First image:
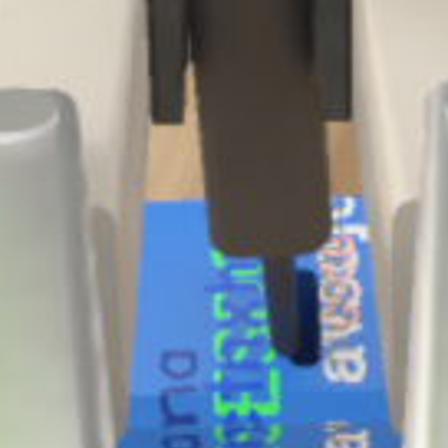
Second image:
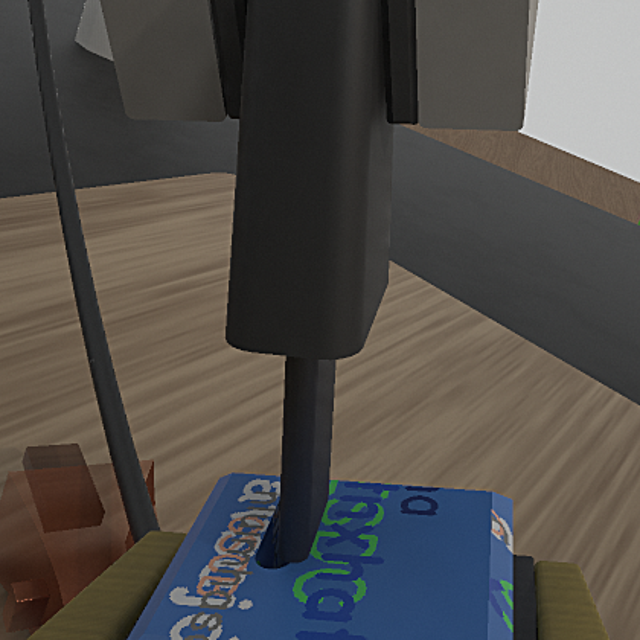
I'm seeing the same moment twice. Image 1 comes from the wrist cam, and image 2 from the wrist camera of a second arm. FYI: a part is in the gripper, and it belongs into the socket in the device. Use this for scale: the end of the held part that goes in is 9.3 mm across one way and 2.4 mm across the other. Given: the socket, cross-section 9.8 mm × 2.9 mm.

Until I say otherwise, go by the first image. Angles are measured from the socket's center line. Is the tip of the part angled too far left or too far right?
Too far right

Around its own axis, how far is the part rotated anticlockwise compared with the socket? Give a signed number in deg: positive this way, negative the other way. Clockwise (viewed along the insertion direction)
0
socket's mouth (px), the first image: (303, 316)
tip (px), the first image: (284, 311)
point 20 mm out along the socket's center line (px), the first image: (299, 156)
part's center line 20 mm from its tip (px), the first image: (266, 150)
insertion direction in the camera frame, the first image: [0.05, 0.76, 0.65]
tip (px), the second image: (304, 526)
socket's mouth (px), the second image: (286, 528)
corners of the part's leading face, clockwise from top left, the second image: (302, 492), (329, 495), (306, 564), (275, 560)
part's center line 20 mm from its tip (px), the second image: (315, 285)
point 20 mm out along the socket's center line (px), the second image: (283, 287)
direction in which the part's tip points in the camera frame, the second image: [-0.08, 0.97, 0.24]
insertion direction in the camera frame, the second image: [-0.03, 0.97, 0.24]
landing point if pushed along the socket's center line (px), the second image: (304, 531)
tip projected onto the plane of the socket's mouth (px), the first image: (284, 314)

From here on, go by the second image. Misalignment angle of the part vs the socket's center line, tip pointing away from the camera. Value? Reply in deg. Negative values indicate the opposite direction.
1
